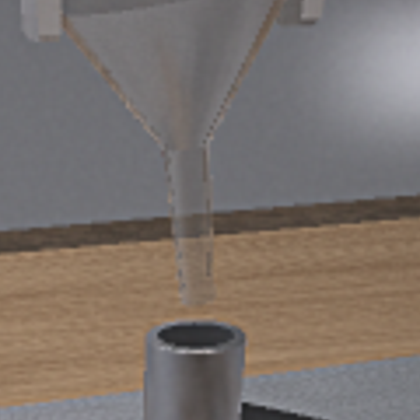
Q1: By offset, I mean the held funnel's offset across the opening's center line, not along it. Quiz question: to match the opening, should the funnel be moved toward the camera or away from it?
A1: Away from it
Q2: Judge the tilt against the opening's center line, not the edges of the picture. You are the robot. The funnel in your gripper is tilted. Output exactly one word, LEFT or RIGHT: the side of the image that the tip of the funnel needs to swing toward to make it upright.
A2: LEFT
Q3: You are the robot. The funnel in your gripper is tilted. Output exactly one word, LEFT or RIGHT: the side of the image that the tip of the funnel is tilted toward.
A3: RIGHT
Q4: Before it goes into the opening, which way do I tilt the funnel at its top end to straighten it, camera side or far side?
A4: Far side
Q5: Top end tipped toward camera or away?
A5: toward
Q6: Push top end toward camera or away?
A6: away
